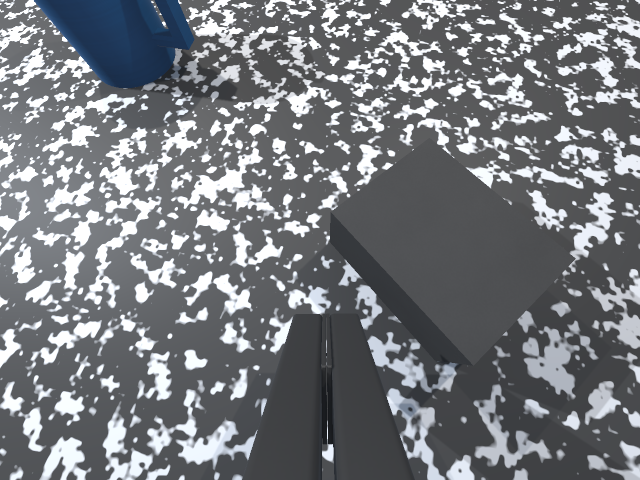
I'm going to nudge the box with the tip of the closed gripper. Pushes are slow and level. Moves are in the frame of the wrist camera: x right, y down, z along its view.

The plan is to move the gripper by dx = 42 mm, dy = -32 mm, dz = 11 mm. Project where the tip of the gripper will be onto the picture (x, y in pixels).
(412, 263)

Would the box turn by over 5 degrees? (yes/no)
no

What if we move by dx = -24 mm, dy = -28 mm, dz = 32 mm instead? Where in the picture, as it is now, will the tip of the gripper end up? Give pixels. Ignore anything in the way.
(281, 267)

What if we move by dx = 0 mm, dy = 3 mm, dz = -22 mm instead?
(327, 371)

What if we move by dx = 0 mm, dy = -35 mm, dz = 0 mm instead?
(326, 260)
